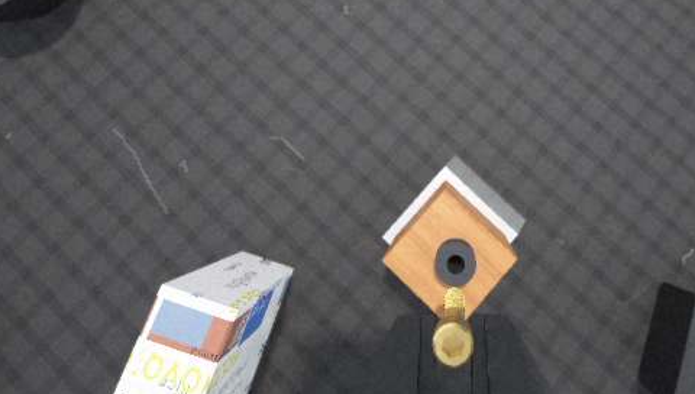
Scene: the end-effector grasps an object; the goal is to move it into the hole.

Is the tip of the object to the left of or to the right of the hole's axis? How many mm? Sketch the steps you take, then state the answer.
Tip at (454, 297), hole at (455, 264)
Gap along the axis ≈ 19.2 mm
Pushed straight in, it lands at (453, 271)
Its miss has a component of 1.9 px left
Scale that way ≈ 4.31 px/mm
Offset = 1.9 / 4.31 = 0.4 mm
So: Left, 0.4 mm

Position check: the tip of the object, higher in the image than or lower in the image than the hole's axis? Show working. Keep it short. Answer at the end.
Tip at (454, 297), hole at (455, 264)
Gap along the axis ≈ 19.2 mm
Pushed straight in, it lands at (453, 271)
Its miss has a component of 6.5 px toward the bottom of the picture
Scale that way ≈ 4.57 px/mm
Offset = 6.5 / 4.57 = 1.4 mm
So: Lower
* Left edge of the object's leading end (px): (443, 297)
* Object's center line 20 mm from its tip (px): (453, 339)
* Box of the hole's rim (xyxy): [446, 255, 464, 274]
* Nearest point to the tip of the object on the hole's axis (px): (456, 290)
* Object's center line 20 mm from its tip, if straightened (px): (454, 339)
